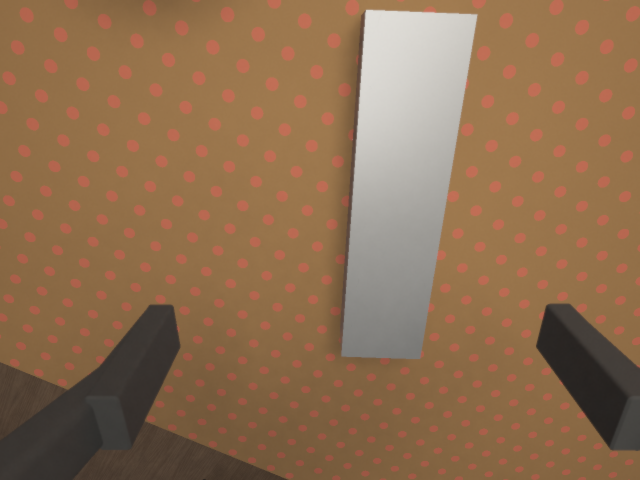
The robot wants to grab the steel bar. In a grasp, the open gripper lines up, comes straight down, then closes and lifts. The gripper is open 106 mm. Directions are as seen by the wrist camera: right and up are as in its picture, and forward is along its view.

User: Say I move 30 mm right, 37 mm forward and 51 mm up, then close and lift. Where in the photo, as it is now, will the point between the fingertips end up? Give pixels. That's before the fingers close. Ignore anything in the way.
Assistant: (428, 172)

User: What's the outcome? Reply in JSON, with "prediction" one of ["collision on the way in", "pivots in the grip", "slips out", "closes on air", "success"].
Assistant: {"prediction": "closes on air"}

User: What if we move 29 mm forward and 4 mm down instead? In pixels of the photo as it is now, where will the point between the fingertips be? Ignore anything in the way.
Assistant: (351, 319)

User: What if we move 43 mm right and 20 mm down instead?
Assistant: (504, 394)
